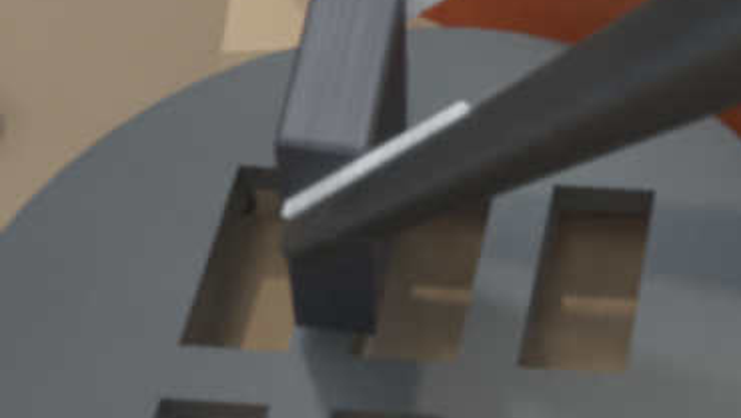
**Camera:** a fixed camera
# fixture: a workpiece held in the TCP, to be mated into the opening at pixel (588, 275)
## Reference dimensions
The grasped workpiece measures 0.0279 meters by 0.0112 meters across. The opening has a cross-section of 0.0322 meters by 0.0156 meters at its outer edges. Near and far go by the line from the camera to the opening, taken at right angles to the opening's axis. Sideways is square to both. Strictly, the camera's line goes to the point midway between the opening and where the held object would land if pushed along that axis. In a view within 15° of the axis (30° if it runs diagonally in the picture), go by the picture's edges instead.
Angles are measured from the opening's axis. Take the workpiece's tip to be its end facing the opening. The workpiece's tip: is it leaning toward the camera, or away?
away

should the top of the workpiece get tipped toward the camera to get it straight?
no

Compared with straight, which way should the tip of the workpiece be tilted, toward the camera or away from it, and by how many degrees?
Toward the camera, 7°

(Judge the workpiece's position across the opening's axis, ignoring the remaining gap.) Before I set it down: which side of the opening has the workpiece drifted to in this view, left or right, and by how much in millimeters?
Left, 31.2 millimeters

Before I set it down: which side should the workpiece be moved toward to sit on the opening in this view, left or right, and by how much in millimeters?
Right, 31.2 millimeters

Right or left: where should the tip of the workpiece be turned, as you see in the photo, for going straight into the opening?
right

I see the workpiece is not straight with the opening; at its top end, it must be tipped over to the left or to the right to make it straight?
It must be tipped to the left.

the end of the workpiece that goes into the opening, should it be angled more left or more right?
right

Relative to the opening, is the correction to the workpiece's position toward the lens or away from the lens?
Toward the lens

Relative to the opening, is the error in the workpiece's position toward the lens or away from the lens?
Away from the lens

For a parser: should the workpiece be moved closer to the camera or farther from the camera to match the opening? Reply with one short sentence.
It should be moved closer to the camera.

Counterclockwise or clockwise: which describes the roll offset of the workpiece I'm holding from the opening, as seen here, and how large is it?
Counterclockwise, 3°.
